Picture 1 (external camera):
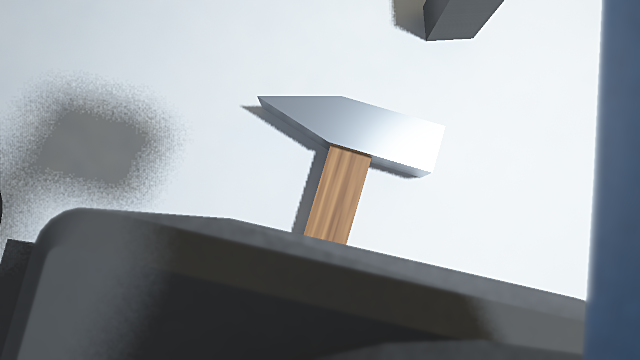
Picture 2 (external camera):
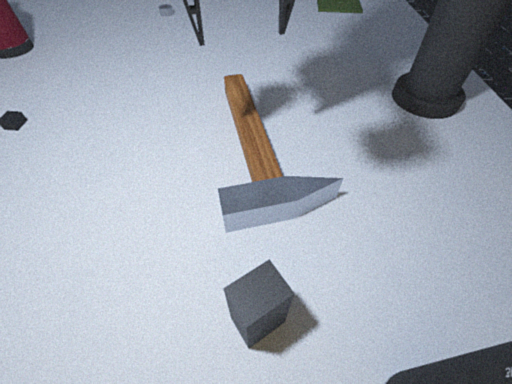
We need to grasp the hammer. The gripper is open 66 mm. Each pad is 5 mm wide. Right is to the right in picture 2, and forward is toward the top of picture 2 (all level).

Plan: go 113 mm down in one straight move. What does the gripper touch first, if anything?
Nothing
